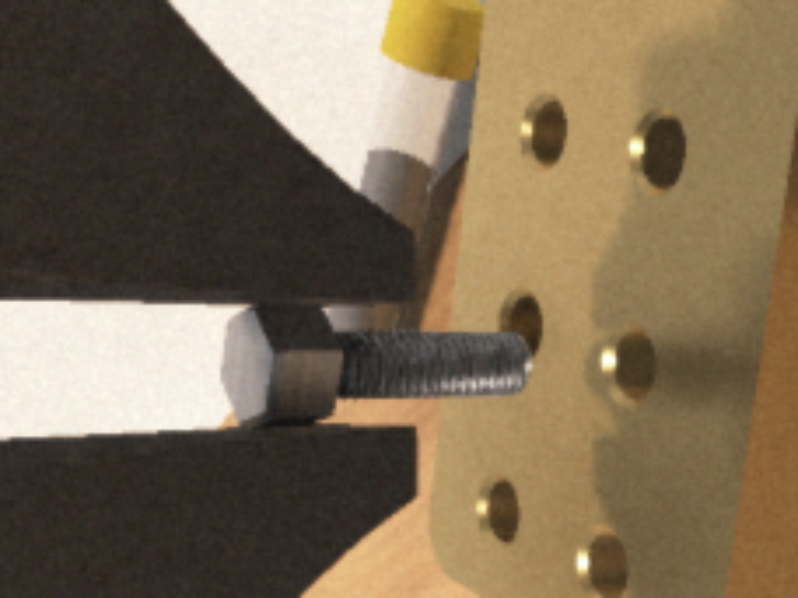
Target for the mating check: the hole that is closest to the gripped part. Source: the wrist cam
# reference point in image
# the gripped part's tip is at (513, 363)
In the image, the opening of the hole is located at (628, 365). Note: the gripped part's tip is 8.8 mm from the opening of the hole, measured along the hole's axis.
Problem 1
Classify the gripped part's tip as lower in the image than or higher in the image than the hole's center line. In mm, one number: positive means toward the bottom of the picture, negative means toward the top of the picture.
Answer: 0

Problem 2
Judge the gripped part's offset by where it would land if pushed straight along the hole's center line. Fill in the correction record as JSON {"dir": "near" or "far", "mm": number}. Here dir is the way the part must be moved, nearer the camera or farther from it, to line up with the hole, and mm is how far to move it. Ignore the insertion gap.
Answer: {"dir": "near", "mm": 6}

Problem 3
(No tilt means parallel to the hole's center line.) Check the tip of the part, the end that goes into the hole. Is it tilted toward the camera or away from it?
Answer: Away from it

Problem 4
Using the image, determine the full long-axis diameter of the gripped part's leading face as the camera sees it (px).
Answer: 62 px

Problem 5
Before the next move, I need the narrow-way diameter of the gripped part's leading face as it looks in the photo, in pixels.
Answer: 37 px

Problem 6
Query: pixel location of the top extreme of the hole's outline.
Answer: (628, 330)

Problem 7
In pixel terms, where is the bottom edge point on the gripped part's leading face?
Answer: (514, 395)

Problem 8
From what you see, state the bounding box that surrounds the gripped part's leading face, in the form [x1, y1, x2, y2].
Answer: [495, 332, 532, 394]

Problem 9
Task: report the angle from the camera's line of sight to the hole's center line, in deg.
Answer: 52°

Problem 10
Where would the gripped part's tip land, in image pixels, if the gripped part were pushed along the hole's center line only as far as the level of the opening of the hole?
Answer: (591, 363)

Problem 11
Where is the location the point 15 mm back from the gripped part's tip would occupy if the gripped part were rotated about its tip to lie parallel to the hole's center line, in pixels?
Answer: (360, 363)
